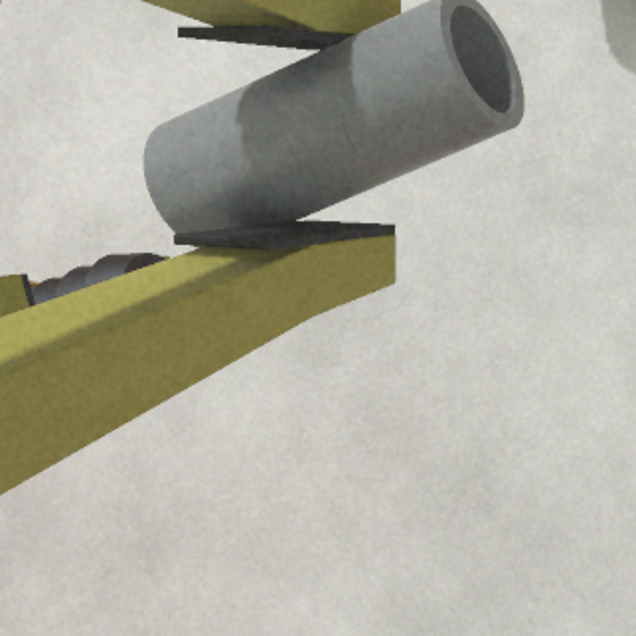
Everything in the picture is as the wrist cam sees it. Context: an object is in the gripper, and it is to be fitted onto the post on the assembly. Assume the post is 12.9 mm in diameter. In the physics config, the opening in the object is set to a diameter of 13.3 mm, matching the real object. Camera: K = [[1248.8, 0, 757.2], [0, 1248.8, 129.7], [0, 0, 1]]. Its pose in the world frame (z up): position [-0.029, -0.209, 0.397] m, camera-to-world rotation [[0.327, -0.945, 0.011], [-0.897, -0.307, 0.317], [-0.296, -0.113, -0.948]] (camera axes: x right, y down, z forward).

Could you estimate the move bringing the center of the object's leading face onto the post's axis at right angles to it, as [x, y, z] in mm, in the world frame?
[-7.7, -6.0, -2.5]

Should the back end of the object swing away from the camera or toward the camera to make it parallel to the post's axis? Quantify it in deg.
toward, 3°

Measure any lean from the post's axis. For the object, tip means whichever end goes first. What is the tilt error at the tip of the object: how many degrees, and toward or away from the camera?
3° toward the camera

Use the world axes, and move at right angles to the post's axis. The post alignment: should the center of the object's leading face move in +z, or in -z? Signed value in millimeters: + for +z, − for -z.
-2.5

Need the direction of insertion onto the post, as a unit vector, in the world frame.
[-0.60, 0.80, -0.04]

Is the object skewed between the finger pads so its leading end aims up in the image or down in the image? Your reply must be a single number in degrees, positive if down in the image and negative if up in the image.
+23

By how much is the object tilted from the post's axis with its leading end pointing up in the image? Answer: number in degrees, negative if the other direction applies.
-1

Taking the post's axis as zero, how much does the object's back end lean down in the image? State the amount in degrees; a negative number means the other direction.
-1

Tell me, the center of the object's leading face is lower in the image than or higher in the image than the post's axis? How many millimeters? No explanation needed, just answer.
higher, 10.1 mm

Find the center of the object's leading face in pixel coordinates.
(196, 186)

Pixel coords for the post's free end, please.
(155, 291)

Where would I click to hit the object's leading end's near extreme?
(150, 202)

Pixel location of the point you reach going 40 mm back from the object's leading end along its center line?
(477, 62)

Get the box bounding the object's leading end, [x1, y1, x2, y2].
[141, 121, 246, 252]

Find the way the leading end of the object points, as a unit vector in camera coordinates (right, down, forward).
[-0.90, 0.37, 0.22]

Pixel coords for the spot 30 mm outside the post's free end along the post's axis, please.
(351, 216)

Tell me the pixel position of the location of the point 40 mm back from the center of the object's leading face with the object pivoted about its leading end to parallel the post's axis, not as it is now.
(471, 73)

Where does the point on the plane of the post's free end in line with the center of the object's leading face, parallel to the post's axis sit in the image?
(125, 215)
